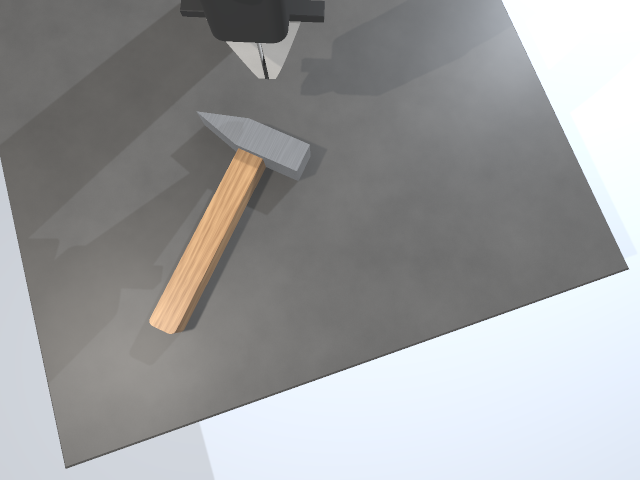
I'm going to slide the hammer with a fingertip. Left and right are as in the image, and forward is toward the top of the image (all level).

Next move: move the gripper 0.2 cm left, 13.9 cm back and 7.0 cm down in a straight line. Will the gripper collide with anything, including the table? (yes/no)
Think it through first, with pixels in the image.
Path of the gripper's tip: (267, 74) to (271, 249)
Height above the table: 5.5 cm to -1.4 cm
After 6.3 cm, a finger hits the hammer at (270, 145).
Answer: yes
